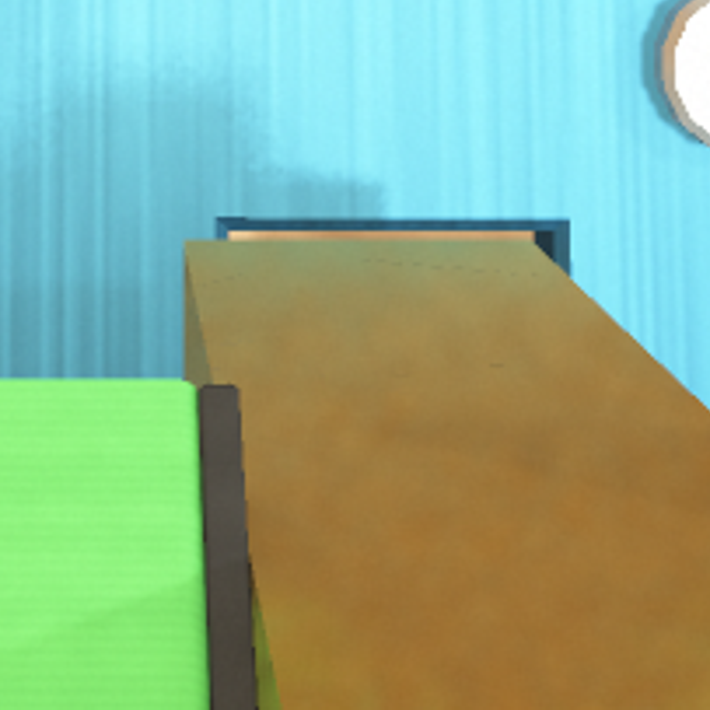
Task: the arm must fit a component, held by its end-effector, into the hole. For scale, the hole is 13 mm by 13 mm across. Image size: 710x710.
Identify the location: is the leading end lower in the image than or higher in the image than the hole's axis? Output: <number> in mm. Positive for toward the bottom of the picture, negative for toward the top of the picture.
-1.8
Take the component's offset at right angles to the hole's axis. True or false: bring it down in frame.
True
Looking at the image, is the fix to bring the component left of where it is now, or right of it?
The fix is to bring it right.
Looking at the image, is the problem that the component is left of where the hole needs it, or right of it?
It's left of it.
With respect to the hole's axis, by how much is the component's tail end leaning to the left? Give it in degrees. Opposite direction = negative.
-1
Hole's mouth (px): (395,402)
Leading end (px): (359,421)
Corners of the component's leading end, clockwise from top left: (182,239), (530,239), (539,606), (184,606)
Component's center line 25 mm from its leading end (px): (462,653)
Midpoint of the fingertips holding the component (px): (494,611)
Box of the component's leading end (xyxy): [182, 239, 539, 606]
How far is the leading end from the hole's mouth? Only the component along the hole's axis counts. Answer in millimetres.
Can't tell exactly from nearly end-on: about 9 to 21 mm. A side view would help.
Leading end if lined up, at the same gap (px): (430,476)
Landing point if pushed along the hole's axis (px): (332,354)
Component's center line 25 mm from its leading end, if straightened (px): (450,652)
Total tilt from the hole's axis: 1°
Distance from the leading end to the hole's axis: 3.0 mm
